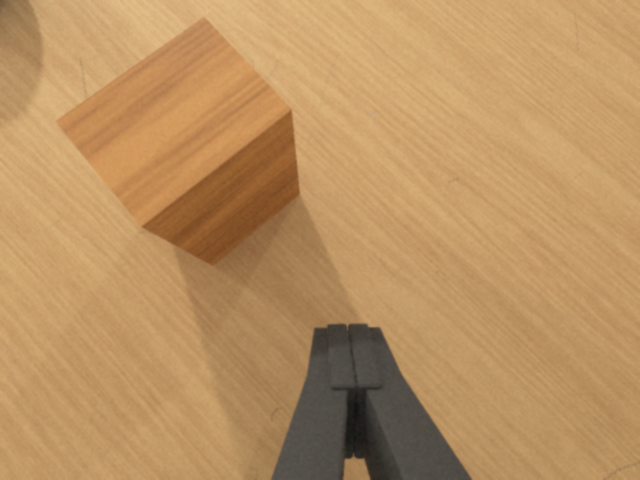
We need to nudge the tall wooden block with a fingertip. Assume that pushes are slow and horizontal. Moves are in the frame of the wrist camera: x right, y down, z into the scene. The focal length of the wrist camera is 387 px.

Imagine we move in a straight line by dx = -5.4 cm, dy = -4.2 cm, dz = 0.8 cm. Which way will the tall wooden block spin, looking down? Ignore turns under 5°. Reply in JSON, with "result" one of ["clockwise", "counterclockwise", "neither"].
{"result": "clockwise"}

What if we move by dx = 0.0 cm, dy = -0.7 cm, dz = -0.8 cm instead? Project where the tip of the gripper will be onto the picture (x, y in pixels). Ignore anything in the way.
(348, 338)

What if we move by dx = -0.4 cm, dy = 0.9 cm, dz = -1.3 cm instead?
(334, 408)

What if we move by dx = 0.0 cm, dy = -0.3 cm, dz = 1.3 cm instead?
(343, 334)

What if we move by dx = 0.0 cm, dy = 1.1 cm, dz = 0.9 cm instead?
(344, 383)

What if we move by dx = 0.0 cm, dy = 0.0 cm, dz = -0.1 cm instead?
(346, 357)

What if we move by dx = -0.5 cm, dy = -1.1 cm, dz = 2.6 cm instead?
(327, 304)

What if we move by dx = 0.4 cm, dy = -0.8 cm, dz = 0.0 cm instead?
(360, 327)
